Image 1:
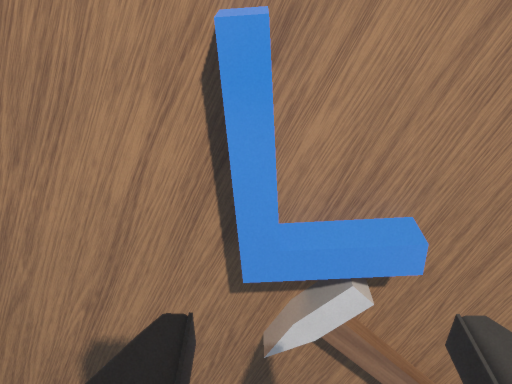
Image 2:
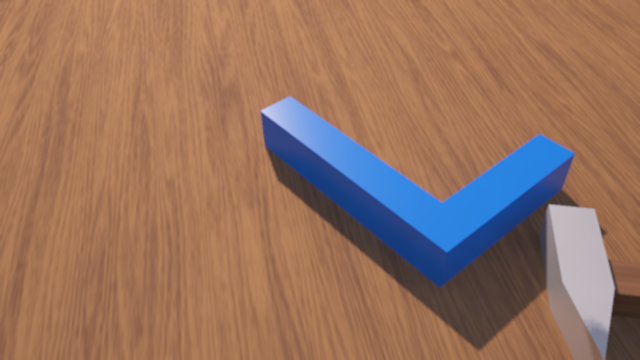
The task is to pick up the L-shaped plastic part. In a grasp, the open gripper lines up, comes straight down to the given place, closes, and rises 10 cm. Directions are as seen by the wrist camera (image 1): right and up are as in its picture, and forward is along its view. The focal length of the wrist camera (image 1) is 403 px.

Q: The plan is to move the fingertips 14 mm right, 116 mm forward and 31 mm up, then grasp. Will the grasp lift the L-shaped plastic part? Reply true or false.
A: false
